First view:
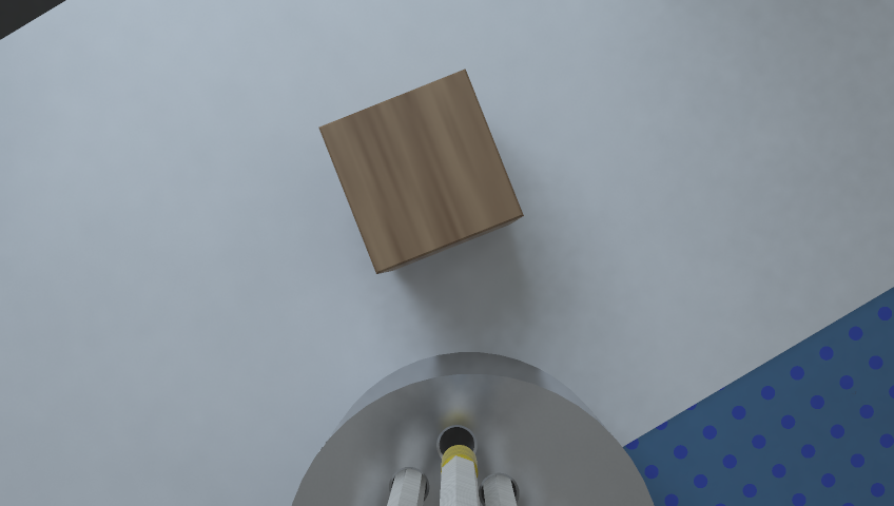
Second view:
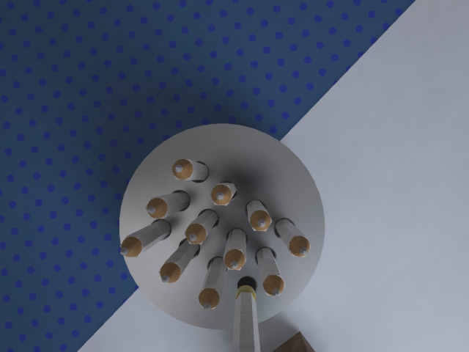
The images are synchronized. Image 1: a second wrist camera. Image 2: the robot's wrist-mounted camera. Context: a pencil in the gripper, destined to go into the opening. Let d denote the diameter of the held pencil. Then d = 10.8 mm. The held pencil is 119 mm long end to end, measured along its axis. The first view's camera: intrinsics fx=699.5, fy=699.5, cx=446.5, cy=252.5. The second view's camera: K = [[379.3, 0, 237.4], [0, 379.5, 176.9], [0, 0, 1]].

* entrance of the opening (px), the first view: [456, 445]
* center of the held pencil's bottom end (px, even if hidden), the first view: [459, 461]
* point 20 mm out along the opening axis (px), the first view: [456, 463]
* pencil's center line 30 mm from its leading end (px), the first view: [459, 495]
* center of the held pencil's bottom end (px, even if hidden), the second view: [245, 294]
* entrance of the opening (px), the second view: [246, 286]
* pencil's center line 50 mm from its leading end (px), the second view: [245, 328]
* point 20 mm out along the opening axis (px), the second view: [247, 296]
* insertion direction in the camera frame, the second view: [0.01, 0.01, 1.00]
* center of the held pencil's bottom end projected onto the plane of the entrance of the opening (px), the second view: [245, 286]
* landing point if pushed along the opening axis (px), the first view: [459, 446]

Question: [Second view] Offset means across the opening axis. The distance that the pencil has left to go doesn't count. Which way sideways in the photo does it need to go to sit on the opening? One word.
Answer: right

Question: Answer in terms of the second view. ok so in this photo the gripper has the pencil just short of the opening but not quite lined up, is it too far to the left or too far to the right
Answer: too far to the left

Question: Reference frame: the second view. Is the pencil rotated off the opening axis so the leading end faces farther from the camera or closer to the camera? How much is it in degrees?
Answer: farther, 0.2 degrees

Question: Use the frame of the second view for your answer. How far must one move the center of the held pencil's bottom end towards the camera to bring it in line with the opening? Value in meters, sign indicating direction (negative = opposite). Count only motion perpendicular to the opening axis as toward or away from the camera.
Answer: -0.0003
